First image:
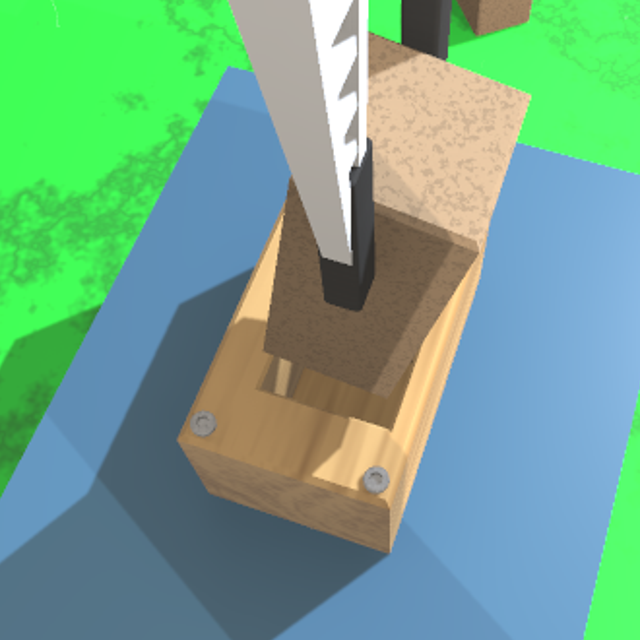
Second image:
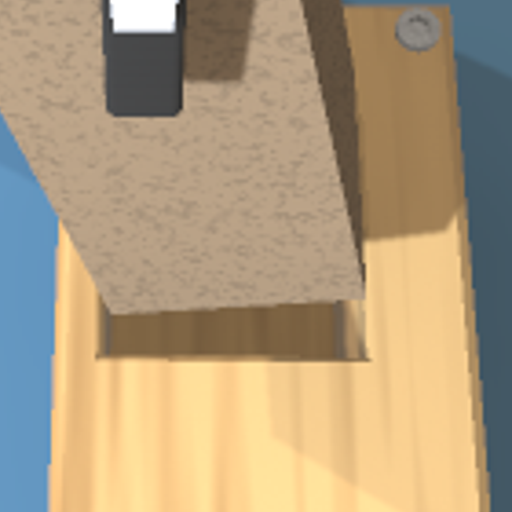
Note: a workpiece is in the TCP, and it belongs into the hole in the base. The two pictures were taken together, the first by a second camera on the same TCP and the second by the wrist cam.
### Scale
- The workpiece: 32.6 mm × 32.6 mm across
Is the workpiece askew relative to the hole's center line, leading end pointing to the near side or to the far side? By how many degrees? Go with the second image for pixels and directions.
1.0° to the near side

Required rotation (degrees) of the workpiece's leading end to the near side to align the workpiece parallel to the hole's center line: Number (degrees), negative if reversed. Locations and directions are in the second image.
-1.0

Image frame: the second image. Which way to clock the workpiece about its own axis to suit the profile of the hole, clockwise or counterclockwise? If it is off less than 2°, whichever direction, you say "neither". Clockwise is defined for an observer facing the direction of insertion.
neither

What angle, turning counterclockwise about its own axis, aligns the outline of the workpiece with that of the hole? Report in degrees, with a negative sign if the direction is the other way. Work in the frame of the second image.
0.0

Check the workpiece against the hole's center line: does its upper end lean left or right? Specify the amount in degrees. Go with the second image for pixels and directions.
11.1° left

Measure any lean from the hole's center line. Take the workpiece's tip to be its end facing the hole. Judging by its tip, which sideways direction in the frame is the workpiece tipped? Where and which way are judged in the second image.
Right

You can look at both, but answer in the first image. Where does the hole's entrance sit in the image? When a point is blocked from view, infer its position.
(346, 347)

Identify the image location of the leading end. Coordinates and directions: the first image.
(346, 318)

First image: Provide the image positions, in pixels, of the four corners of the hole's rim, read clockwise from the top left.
(307, 273), (430, 309), (389, 428), (259, 387)

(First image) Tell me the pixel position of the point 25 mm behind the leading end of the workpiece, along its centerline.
(360, 281)

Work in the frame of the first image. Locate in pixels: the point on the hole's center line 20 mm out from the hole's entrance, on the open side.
(343, 314)

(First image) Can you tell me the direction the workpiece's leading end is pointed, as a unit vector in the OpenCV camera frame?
[-0.17, 0.37, 0.92]

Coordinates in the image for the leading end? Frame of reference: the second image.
(237, 194)

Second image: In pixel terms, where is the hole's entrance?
(233, 231)

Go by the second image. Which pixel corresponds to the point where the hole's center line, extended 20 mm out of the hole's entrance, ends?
(240, 172)

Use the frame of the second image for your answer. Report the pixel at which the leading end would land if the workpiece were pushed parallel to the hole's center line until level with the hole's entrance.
(232, 239)

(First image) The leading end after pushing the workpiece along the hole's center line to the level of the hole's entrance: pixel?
(349, 344)
